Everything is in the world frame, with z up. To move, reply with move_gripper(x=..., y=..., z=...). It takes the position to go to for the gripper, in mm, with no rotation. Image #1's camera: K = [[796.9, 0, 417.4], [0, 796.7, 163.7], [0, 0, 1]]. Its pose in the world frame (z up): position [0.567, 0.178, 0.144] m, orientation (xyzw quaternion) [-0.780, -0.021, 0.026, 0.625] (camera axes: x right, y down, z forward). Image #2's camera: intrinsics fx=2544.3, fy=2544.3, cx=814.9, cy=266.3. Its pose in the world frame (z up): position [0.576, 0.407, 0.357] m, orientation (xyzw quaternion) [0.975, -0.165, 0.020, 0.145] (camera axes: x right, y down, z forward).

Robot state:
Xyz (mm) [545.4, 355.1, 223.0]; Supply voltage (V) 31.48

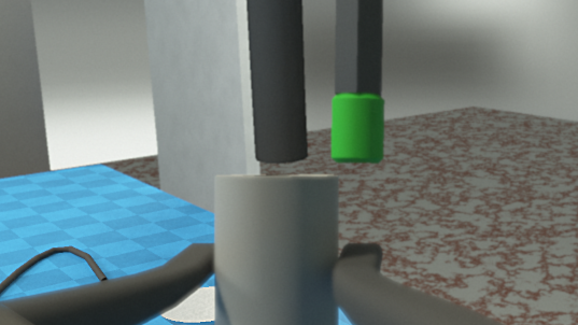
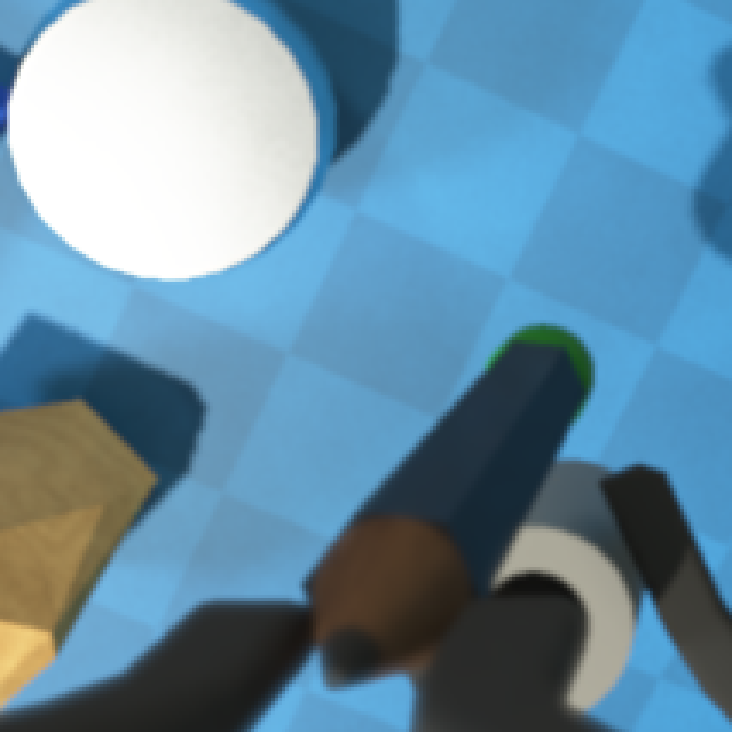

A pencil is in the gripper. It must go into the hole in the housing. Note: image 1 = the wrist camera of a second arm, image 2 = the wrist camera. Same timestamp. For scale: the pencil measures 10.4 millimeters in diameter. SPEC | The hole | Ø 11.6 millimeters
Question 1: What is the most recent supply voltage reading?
31.48 V
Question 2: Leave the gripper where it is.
move_gripper(x=545.4, y=355.1, z=223.0)
